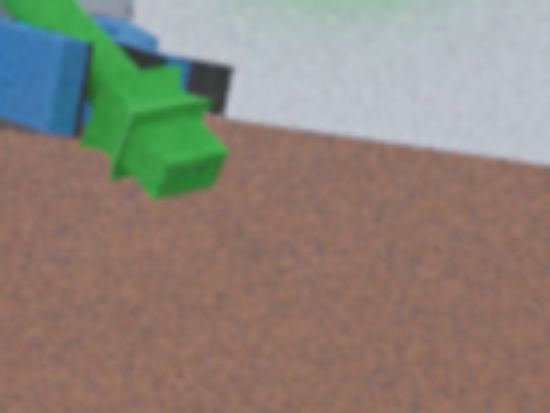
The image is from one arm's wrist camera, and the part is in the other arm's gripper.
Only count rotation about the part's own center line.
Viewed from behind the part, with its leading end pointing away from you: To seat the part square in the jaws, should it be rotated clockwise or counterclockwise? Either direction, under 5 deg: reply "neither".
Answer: Counterclockwise
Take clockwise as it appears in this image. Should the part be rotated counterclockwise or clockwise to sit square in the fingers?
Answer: Clockwise
